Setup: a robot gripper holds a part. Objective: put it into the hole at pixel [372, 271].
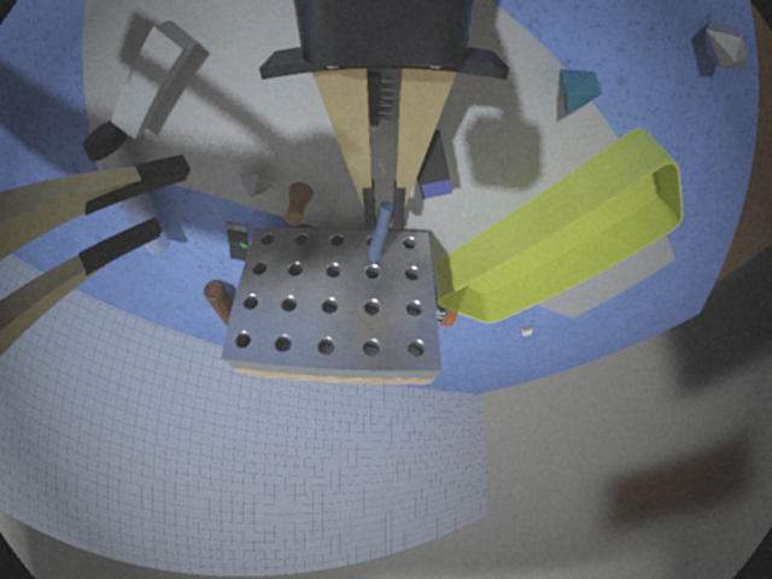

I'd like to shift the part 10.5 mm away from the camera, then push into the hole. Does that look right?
Not yet. That move goes the wrong way. Swing the part's back end 7° left and 6° towards the camera, pivoting on its tip. Move the part 10.5 mm towards the camera. Then guide it straight in.

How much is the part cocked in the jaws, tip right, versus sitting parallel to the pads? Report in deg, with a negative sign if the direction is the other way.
-11
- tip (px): (373, 259)
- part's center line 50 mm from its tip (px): (386, 207)
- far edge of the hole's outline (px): (373, 265)
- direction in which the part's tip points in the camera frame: [-0.19, 0.60, 0.78]
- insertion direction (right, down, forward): [-0.07, 0.53, 0.85]
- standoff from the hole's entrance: 1.5 mm
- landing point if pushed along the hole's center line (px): (373, 260)
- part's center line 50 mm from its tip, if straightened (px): (377, 211)
